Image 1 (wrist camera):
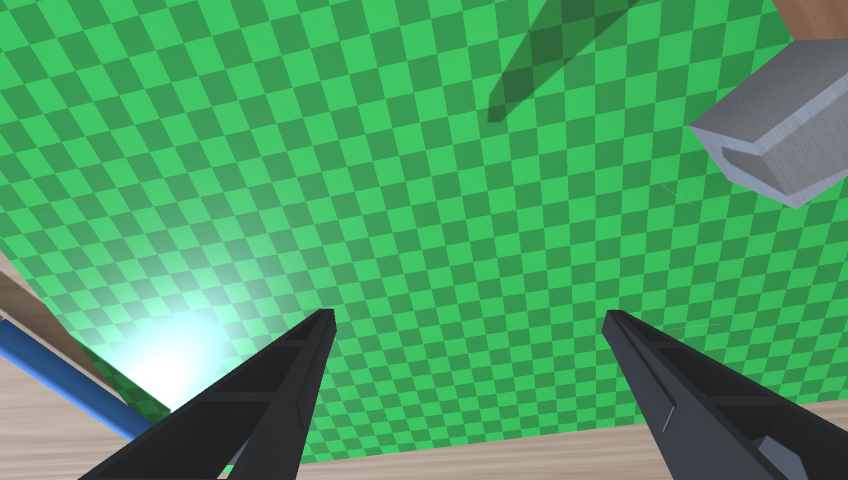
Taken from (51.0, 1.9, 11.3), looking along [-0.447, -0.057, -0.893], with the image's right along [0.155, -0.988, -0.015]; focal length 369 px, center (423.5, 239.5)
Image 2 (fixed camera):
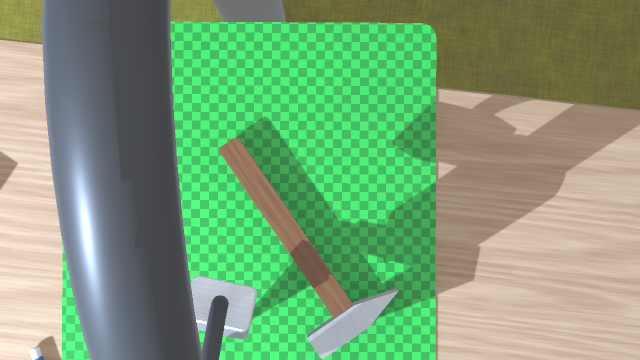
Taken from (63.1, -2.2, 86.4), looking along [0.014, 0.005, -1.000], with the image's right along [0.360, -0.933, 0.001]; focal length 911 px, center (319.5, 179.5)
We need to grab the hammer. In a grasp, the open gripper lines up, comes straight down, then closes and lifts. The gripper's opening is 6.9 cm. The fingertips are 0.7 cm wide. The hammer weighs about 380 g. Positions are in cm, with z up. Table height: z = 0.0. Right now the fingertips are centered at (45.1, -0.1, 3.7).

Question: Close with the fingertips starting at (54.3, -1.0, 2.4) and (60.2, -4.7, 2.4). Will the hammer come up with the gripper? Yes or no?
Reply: No
